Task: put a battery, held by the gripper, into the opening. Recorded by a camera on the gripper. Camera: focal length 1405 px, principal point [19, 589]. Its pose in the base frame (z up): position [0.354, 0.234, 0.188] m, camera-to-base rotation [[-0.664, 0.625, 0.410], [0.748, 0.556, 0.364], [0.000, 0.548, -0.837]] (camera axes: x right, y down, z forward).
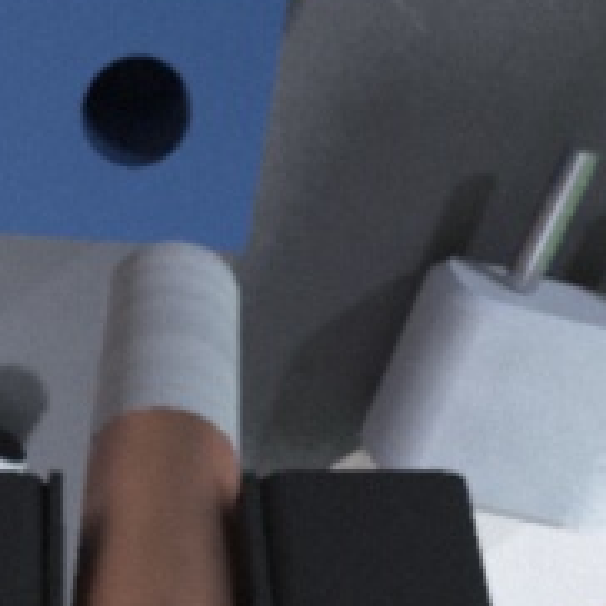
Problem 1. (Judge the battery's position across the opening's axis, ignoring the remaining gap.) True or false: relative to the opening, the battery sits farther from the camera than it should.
True
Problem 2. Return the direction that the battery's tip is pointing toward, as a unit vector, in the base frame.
[-0.25, -0.08, -0.97]
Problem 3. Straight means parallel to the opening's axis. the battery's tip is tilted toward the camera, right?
yes
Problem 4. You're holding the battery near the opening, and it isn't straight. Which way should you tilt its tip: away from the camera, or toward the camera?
away
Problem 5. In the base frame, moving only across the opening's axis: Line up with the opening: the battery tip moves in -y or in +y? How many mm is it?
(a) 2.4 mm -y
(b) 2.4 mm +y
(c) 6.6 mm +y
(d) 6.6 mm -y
a
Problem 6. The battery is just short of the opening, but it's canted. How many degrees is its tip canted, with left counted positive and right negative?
-10°
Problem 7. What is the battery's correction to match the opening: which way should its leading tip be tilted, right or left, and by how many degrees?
Left, 10 degrees
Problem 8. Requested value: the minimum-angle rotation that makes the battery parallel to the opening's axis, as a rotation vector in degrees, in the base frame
[4, -14, 0]
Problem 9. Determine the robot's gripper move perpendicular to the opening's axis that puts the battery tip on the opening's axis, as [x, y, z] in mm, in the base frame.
[-2.6, -2.4, 0.0]
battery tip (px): [171, 295]
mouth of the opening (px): [136, 112]
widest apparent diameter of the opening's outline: 115 px
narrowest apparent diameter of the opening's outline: 108 px
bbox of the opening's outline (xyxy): [81, 54, 191, 167]
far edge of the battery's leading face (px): [186, 345]
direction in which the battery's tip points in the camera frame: [0.11, -0.73, 0.68]
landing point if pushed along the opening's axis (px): [135, 147]
